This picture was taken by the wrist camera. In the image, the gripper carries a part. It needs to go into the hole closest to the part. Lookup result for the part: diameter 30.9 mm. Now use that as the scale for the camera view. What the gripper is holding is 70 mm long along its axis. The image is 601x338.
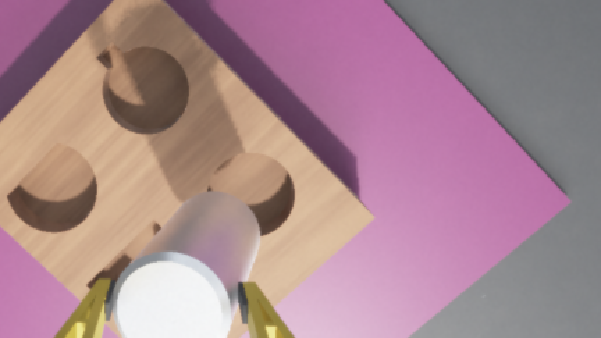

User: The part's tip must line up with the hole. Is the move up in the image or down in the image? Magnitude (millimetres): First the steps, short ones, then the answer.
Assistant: Tip at (216, 233), hole at (250, 195)
Gap along the axis ≈ 25.3 mm
Pushed straight in, it lands at (216, 214)
Its miss has a component of 18.9 px down in the image
Scale that way ≈ 2.55 px/mm
Offset = 18.9 / 2.55 = 7.4 mm
=> up, 7.4 mm
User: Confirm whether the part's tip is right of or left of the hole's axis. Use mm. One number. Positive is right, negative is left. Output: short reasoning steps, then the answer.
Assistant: Tip at (216, 233), hole at (250, 195)
Gap along the axis ≈ 25.3 mm
Pushed straight in, it lands at (216, 214)
Its miss has a component of 34.1 px left
Scale that way ≈ 2.64 px/mm
Offset = 34.1 / 2.64 = 12.9 mm
=> -12.9
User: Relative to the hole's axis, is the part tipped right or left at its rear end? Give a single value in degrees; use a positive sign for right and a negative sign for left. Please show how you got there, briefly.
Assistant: Tip at (216, 233)
50 mm back along its center line: (185, 284)
If it were straight, that would be at (215, 285)
The difference has a component of 30.0 px left
At about 3.62 px/mm, that's 30.0 / 3.62 = 8.3 mm
Its rear end leans asin(8.3 / 50) = 10° that way, so its tip points right
=> -10
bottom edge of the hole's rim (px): (249, 237)
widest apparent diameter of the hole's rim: 88 px
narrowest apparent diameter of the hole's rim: 84 px
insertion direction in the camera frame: [0.07, -0.22, 0.97]
